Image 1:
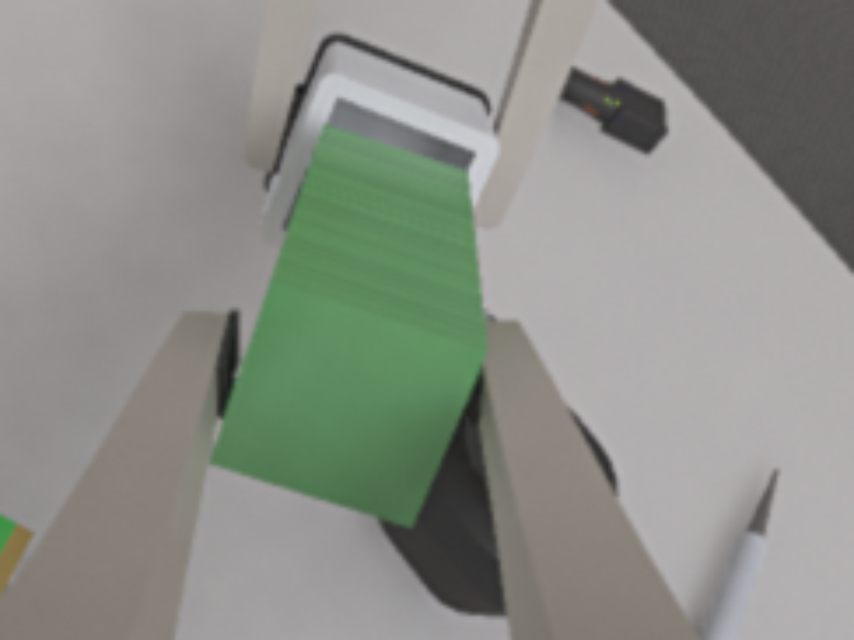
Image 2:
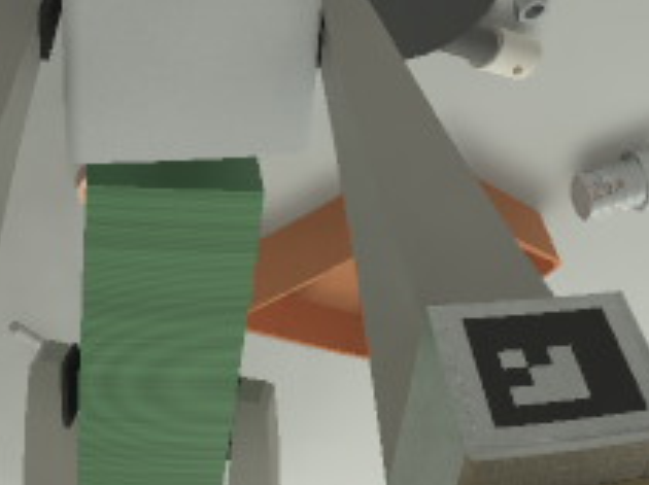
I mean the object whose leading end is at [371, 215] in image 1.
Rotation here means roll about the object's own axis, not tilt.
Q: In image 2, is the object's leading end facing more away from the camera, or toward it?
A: Toward
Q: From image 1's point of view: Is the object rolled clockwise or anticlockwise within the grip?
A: Clockwise
